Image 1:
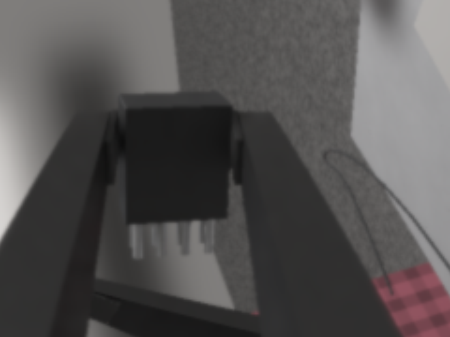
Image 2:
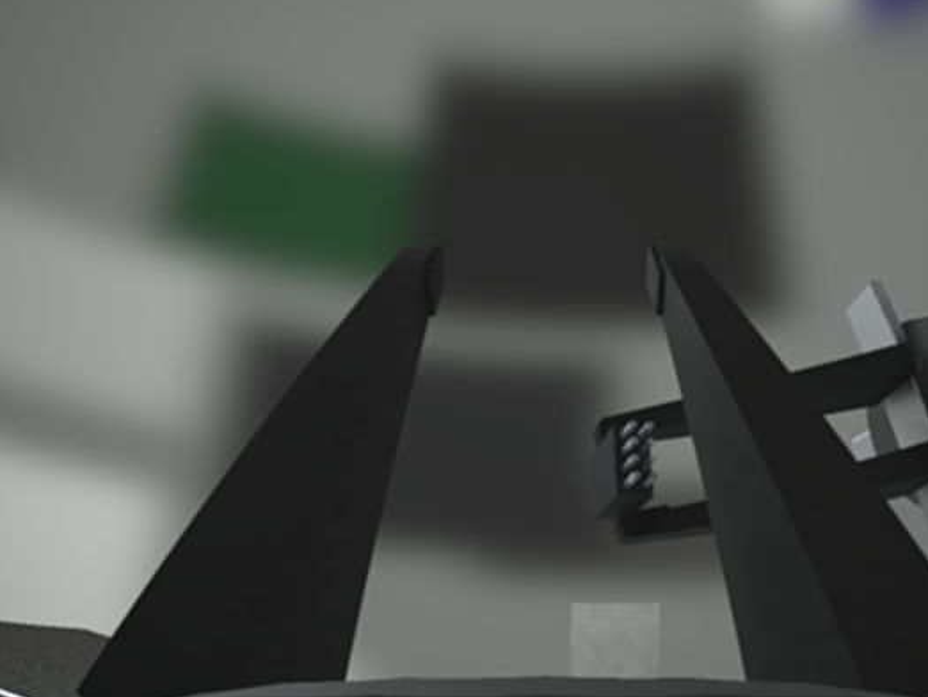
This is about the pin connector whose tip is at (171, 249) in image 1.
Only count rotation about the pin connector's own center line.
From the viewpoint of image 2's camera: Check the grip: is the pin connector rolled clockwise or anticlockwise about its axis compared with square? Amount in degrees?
clockwise, 11°
